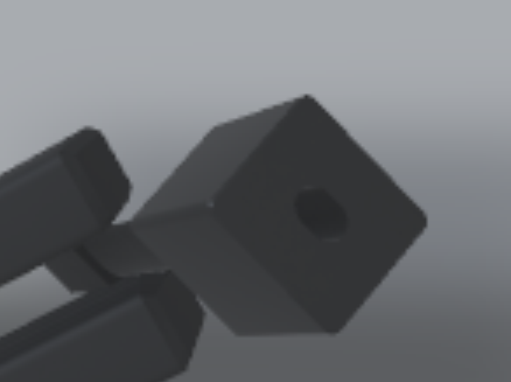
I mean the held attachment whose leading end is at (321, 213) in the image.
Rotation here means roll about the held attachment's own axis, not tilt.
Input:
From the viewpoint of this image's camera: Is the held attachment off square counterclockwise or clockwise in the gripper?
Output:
Counterclockwise
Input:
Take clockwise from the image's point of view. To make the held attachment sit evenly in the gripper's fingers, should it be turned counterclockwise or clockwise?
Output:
Clockwise
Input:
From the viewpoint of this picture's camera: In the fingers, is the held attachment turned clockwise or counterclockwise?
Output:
Counterclockwise
